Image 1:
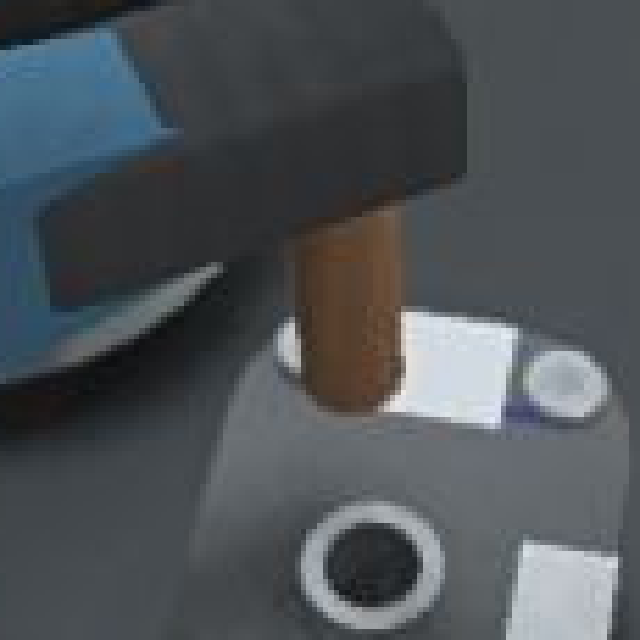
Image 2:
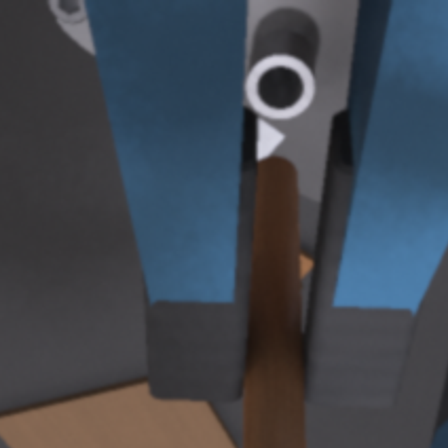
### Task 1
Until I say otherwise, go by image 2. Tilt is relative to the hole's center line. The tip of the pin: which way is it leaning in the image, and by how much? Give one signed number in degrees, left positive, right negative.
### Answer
3°
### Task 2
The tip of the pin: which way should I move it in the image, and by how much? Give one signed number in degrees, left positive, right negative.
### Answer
-3°
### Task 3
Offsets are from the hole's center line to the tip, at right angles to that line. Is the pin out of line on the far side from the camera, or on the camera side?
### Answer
On the camera side, 0.8 mm.
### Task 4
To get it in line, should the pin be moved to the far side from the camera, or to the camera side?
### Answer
To the far side from the camera, 0.8 mm.
